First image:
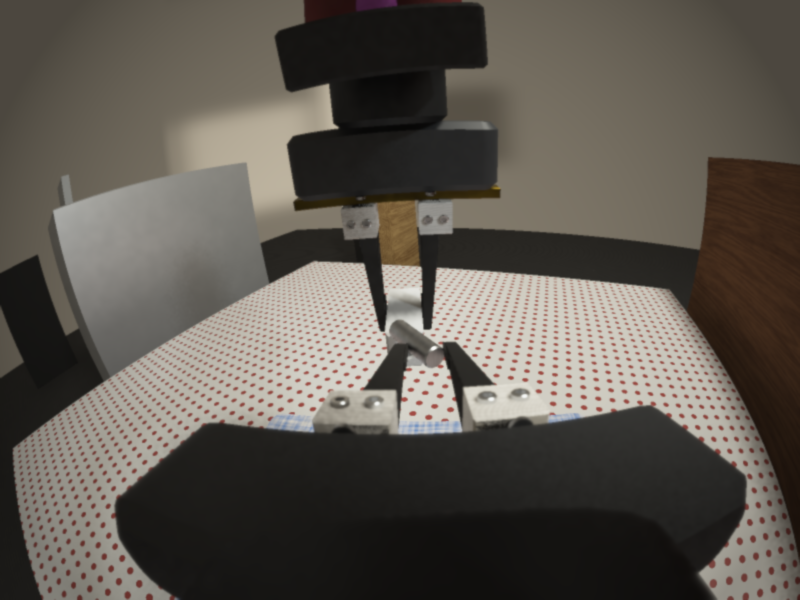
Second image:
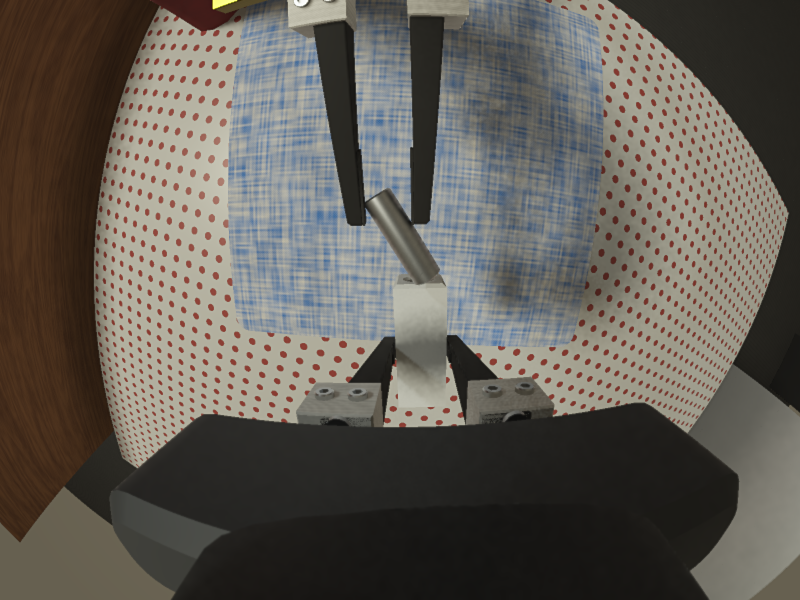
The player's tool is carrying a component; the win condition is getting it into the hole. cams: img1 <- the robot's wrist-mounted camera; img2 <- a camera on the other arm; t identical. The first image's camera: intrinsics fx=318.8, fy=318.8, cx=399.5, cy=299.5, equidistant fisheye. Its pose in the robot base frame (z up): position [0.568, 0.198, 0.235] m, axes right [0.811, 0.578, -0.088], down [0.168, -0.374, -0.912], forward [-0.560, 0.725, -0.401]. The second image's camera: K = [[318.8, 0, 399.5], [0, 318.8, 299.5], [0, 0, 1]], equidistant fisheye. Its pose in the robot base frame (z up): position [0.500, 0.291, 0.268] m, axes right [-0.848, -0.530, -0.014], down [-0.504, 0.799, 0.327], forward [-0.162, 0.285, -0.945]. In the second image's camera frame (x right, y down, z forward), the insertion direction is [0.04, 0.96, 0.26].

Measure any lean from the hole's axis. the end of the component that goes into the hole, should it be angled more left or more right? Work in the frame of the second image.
left
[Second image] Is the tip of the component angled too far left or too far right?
Too far right
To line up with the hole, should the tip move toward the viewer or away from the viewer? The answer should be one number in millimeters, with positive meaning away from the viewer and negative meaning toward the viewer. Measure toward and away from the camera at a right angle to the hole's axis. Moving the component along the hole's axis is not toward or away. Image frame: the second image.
17
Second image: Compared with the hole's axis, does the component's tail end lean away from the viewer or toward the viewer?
toward
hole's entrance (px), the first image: [405, 350]
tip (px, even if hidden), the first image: [397, 328]
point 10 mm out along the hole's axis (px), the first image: [405, 361]
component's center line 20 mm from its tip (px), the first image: [417, 344]
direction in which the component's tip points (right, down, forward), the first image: [-0.47, -0.29, 0.83]
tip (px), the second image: [427, 277]
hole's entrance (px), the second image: [418, 278]
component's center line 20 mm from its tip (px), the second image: [399, 231]
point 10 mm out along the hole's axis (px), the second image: [418, 255]
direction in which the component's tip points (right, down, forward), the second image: [0.53, 0.80, 0.29]
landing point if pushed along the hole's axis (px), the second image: [428, 287]
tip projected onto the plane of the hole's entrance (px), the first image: [397, 324]
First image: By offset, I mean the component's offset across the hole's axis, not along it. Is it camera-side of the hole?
Yes.
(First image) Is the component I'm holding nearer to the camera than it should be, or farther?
It's nearer than it should be.
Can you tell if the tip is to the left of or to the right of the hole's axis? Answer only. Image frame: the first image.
left
